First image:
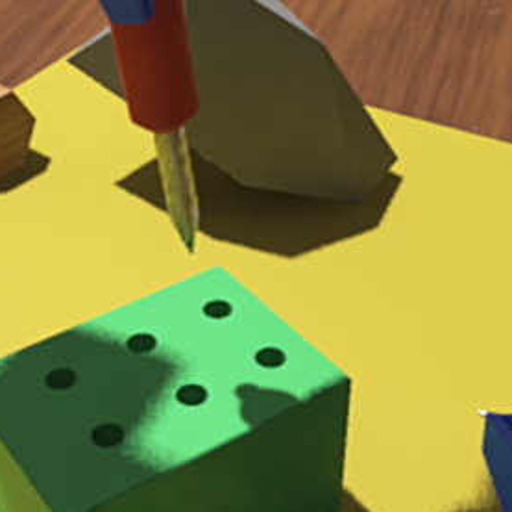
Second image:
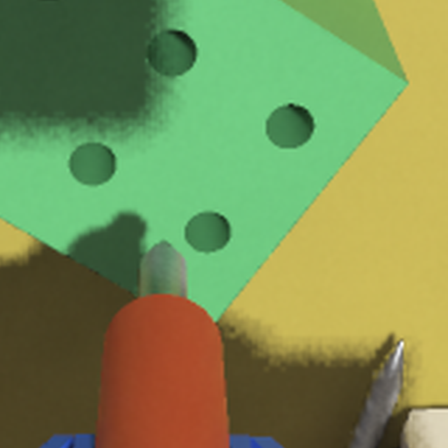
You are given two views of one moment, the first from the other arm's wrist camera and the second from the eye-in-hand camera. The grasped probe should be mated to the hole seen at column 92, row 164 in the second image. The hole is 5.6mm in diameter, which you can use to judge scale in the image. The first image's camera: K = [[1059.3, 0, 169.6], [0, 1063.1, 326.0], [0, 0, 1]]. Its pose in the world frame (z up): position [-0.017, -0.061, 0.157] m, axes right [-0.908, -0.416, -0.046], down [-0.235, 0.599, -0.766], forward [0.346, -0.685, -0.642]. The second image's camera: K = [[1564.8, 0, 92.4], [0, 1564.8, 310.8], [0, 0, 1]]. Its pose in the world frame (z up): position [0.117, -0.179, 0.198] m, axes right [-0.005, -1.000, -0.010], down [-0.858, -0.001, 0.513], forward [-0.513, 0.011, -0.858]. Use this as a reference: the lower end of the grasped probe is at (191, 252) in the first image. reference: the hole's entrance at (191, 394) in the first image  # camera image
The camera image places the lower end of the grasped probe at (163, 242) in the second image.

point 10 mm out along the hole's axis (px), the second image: (91, 203)
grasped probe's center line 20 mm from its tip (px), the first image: (170, 141)
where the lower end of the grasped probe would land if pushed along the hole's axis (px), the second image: (157, 144)
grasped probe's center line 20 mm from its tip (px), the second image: (162, 323)
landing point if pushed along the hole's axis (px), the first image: (196, 363)
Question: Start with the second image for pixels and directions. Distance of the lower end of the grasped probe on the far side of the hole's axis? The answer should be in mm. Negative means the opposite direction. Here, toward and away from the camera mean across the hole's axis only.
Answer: -2.3
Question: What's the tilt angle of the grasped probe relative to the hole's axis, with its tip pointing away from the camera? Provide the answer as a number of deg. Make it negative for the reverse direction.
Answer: 7
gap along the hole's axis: 23.5 mm
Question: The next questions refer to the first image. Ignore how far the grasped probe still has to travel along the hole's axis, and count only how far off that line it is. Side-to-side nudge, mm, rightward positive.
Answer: -0.9 mm
